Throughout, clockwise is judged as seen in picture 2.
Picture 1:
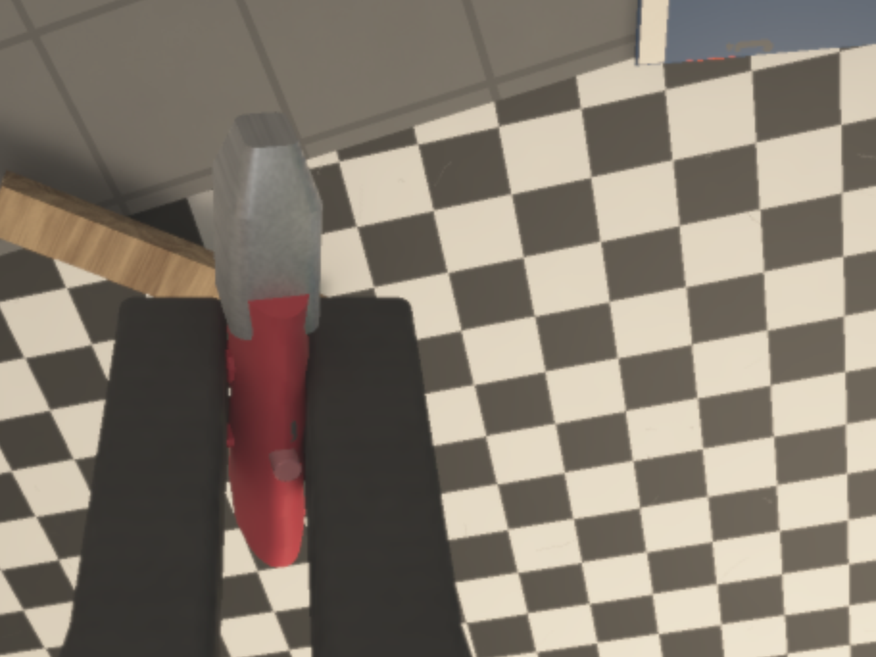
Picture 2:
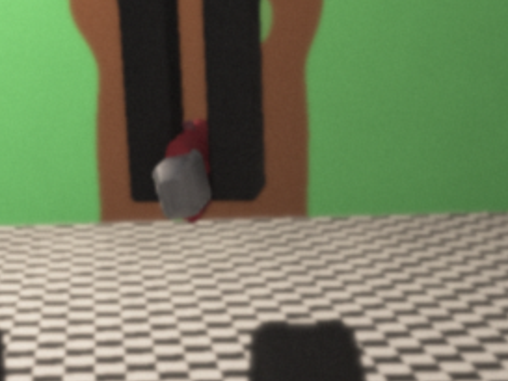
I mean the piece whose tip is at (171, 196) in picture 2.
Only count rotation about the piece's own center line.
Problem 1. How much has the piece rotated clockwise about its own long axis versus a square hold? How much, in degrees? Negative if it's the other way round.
-11
